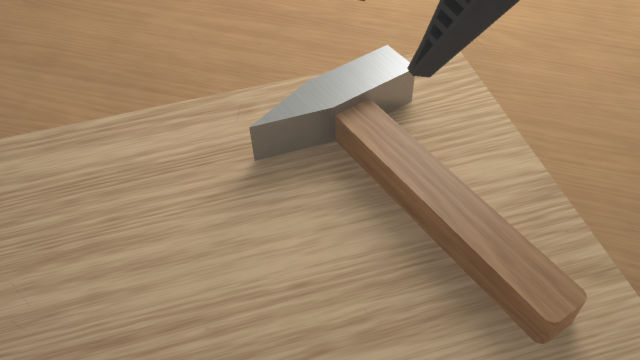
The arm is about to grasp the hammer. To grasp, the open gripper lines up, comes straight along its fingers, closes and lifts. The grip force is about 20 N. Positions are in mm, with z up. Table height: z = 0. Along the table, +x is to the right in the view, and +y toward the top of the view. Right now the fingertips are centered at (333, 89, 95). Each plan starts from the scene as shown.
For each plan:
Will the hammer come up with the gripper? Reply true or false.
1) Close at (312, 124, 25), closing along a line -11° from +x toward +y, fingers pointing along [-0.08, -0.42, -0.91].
false
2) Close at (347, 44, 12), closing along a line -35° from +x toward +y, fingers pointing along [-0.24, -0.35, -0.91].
false
